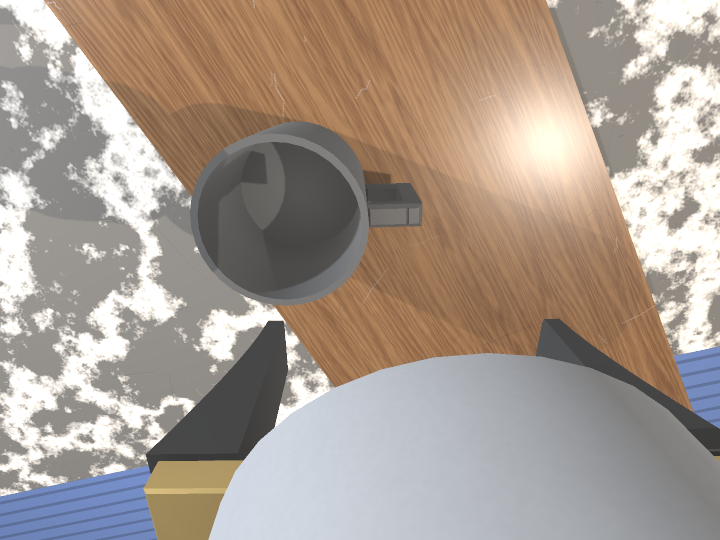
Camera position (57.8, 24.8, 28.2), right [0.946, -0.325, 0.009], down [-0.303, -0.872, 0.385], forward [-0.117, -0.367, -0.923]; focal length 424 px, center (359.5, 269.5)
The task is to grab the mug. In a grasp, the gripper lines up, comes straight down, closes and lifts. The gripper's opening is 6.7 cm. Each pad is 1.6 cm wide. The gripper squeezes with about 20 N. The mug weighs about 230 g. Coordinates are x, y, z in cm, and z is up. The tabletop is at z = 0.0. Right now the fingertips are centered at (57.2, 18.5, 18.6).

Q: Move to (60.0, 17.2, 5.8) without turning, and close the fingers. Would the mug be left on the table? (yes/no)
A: yes

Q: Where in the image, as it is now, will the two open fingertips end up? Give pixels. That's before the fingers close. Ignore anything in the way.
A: (378, 221) and (500, 220)

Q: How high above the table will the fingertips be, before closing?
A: 5.8 cm
